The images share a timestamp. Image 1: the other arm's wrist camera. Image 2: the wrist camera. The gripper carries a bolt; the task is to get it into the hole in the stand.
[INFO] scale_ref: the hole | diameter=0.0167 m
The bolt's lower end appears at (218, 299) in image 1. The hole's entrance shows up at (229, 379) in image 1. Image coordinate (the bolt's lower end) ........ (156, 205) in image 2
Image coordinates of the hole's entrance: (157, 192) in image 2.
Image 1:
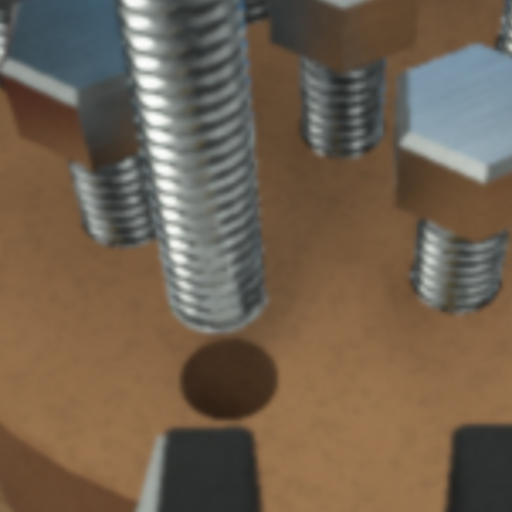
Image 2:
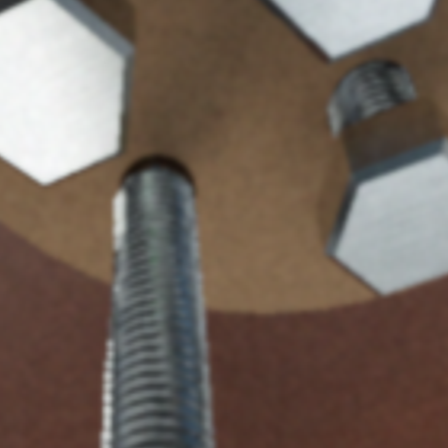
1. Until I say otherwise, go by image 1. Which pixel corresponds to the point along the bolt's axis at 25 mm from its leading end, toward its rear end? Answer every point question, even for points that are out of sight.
(202, 184)

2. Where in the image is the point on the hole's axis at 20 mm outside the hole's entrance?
(219, 307)

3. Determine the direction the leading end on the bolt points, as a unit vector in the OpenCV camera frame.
[-0.02, 0.53, 0.85]

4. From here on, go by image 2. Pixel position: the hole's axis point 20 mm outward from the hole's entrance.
(158, 248)

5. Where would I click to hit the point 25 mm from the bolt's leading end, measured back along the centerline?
(156, 277)

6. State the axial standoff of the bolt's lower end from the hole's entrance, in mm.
15 mm

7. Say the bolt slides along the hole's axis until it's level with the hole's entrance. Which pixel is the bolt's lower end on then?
(155, 165)

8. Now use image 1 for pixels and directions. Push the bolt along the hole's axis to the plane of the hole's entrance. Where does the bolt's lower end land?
(225, 350)

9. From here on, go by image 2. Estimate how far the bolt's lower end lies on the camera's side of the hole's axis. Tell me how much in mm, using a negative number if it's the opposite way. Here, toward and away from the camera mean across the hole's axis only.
+6

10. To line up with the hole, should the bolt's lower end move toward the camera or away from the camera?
away

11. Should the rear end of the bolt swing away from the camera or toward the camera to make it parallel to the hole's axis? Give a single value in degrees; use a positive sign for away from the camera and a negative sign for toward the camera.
+3
